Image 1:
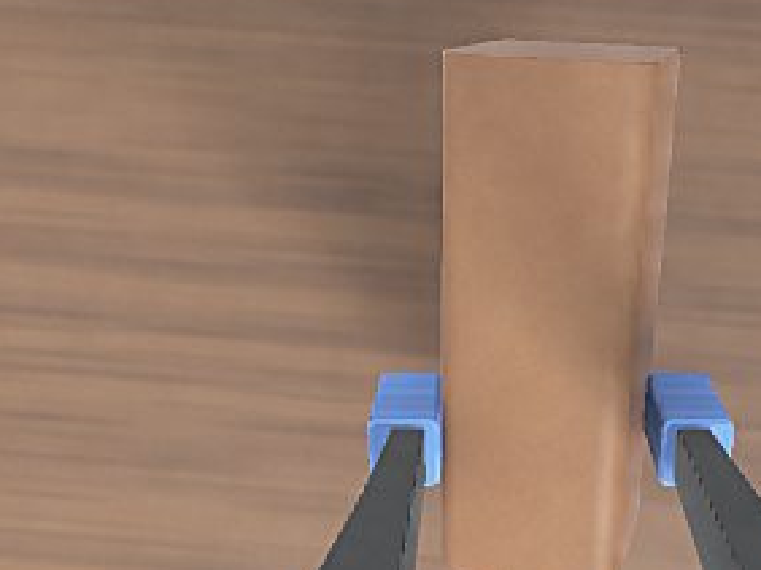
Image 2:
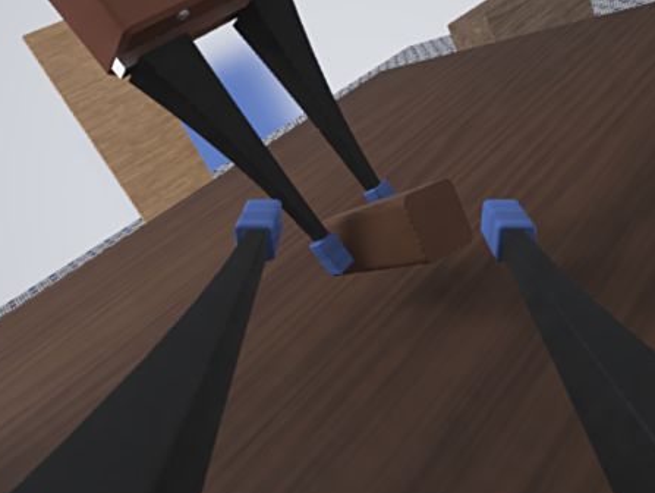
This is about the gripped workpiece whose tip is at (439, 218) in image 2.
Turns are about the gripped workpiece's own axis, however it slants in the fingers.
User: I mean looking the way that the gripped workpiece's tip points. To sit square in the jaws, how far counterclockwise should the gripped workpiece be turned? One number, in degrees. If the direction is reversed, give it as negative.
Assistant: -17.6
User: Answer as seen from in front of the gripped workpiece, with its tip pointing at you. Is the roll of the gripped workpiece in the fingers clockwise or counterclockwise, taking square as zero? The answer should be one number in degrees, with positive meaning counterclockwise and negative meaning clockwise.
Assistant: -17.6
